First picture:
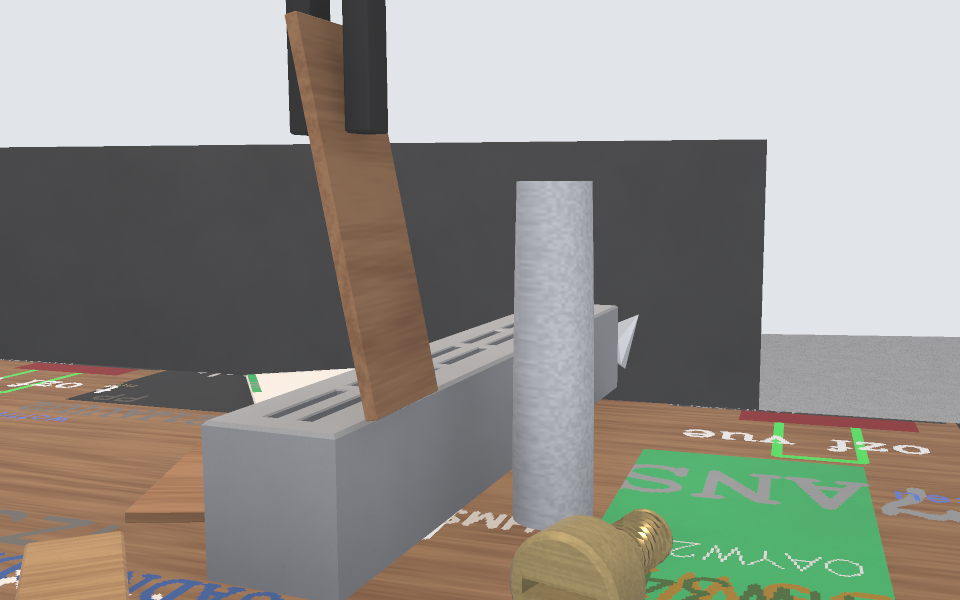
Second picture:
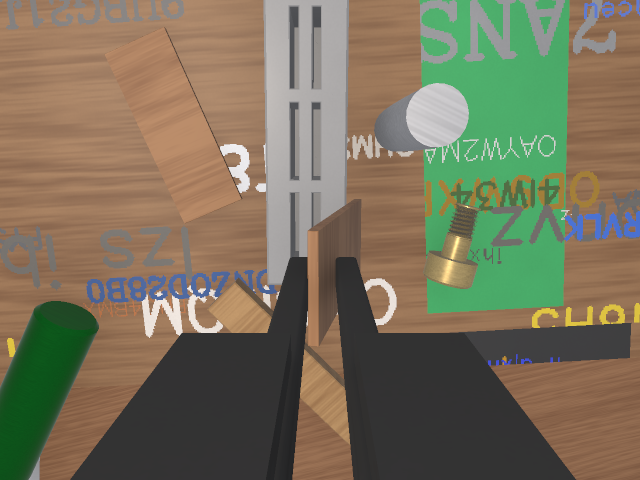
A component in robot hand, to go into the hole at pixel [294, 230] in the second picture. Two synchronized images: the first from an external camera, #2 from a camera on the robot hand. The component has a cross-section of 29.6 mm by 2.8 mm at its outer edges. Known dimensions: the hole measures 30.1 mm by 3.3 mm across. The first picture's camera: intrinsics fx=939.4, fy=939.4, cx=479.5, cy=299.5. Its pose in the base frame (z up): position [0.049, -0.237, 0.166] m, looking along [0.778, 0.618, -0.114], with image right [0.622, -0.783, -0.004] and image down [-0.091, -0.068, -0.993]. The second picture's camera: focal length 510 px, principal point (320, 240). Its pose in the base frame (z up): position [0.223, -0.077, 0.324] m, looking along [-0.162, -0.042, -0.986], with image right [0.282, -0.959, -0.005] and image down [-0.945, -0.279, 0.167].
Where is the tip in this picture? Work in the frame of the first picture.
(404, 405)

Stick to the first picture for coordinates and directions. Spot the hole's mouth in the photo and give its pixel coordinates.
(308, 402)

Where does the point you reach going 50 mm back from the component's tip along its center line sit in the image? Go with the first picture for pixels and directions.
(359, 178)

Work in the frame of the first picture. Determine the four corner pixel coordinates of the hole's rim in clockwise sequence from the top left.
(263, 416), (336, 389), (348, 390), (277, 417)

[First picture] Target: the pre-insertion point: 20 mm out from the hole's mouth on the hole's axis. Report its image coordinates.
(306, 315)

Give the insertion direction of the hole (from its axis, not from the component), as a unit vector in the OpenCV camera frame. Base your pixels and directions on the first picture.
[0.00, 0.99, 0.11]

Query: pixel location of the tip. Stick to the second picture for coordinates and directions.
(357, 235)

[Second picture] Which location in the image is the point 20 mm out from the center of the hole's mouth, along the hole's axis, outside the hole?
(292, 238)

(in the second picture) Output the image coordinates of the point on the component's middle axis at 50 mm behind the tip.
(336, 261)

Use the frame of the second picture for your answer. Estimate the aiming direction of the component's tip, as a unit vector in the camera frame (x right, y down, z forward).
[0.20, -0.17, 0.96]

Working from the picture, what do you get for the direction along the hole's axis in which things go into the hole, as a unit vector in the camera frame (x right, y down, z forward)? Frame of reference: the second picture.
[0.01, -0.17, 0.99]

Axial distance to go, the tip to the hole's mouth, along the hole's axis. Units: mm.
1.9 mm

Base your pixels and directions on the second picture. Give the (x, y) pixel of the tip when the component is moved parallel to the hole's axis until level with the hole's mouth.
(357, 234)

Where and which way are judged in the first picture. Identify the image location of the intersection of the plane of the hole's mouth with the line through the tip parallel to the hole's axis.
(404, 413)

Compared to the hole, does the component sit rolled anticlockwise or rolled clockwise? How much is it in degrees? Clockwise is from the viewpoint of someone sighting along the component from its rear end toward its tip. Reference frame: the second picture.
0 deg

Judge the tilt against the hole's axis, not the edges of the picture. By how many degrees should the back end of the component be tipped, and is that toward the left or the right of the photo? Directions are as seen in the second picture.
11°, toward the right.

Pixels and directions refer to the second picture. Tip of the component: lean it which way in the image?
Left

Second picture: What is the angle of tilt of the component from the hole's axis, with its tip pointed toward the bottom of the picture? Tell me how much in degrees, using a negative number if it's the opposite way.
0

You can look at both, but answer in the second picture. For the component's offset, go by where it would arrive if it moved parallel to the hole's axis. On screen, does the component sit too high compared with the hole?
No
